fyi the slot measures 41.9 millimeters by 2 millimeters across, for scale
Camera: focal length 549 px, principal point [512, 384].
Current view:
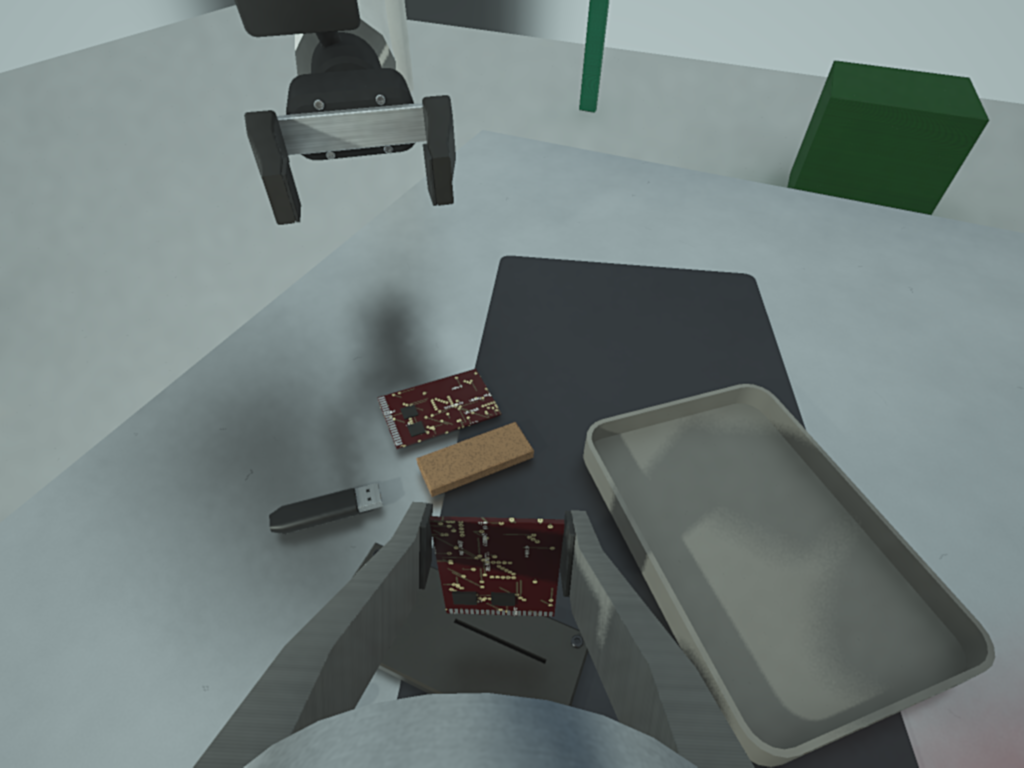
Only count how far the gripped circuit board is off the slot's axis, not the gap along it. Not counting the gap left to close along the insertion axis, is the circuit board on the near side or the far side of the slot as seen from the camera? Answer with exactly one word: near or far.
far

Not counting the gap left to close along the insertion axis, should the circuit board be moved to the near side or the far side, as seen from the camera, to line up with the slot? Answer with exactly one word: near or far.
near

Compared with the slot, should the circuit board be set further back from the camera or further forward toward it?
Further forward

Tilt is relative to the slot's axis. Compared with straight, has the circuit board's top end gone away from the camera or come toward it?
Away

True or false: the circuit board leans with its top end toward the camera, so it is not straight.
False

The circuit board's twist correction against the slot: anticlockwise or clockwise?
The twist correction is clockwise.

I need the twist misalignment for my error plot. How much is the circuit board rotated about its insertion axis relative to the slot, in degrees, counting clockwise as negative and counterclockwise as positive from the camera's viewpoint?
21.3°

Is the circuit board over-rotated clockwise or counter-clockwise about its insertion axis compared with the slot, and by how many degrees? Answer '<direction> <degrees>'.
counter-clockwise 21.3
